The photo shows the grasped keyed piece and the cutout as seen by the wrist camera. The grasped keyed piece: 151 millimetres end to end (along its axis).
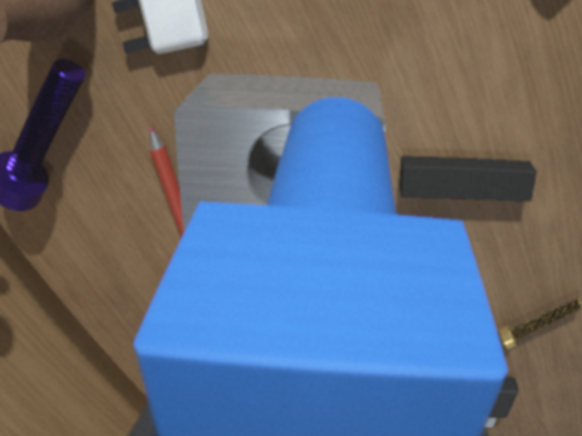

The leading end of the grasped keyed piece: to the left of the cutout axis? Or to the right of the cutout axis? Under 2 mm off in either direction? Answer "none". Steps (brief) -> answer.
Leading end at (336, 143), cutout at (295, 171)
Gap along the axis ≈ 8.5 mm
Pushed straight in, it lands at (336, 136)
Its miss has a component of 35.5 px to the right
Scale that way ≈ 2.32 px/mm
Offset = 35.5 / 2.32 = 15.3 mm
Final answer: right

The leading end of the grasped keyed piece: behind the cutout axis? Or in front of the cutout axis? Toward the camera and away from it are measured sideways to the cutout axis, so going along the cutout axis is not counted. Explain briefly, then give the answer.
Leading end at (336, 143), cutout at (295, 171)
Gap along the axis ≈ 8.5 mm
Pushed straight in, it lands at (336, 136)
Its miss has a component of 41.4 px toward the viewer
Scale that way ≈ 2.11 px/mm
Offset = 41.4 / 2.11 = 19.6 mm
Final answer: in front

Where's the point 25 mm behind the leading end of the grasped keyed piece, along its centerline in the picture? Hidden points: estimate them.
(334, 169)

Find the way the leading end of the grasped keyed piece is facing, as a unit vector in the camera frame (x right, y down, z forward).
[0.03, -0.60, 0.80]

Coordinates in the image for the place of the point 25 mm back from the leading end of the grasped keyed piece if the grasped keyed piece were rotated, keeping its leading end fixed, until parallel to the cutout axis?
(334, 169)

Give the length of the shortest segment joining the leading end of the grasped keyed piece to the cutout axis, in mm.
24.8
